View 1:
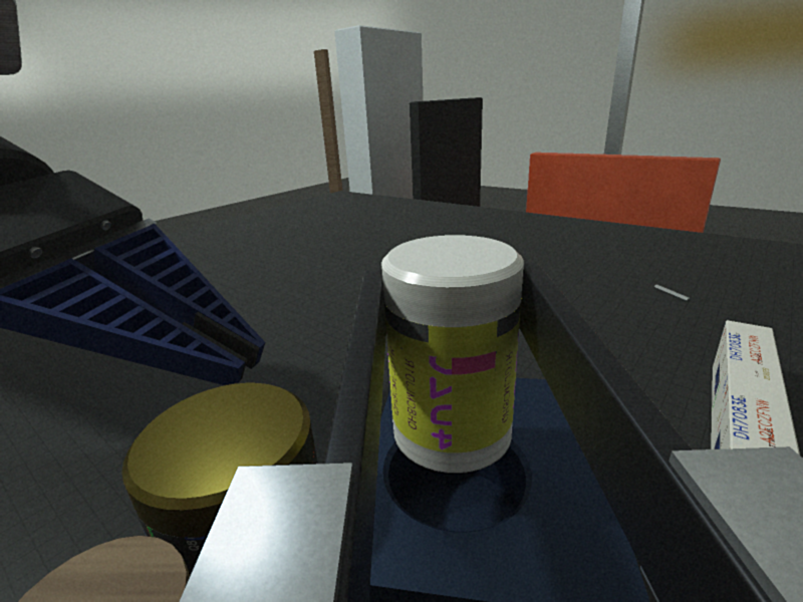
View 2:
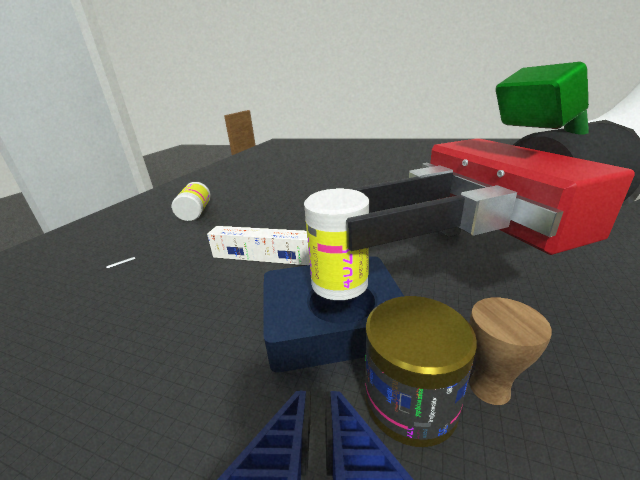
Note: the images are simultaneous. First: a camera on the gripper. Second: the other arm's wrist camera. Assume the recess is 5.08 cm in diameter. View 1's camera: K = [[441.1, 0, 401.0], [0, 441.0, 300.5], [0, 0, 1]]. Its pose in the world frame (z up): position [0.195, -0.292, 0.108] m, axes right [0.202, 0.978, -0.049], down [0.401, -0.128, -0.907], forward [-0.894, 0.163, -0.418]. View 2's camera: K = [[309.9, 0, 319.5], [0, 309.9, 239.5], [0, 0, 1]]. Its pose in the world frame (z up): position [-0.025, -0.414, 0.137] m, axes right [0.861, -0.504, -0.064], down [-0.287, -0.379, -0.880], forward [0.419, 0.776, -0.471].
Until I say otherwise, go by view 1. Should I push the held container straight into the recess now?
Yes. It's lined up and straight, so slide it straight in.
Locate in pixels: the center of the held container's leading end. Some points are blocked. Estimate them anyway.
(451, 432)
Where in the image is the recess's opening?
(455, 467)
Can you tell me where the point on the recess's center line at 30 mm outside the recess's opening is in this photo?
(456, 401)
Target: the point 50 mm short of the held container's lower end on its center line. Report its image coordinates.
(451, 308)
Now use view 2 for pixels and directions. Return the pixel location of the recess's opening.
(341, 298)
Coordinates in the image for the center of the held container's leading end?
(339, 284)
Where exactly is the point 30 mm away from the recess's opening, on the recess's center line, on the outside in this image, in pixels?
(340, 266)
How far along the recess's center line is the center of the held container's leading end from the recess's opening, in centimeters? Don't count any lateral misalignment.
1.5 cm
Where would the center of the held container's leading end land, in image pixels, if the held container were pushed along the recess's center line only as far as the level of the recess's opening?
(340, 300)
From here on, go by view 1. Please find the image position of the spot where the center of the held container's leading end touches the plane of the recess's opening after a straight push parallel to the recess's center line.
(451, 463)
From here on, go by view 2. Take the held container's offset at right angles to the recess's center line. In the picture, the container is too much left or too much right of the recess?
Too much left
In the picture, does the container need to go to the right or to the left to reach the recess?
It needs to go to the right.
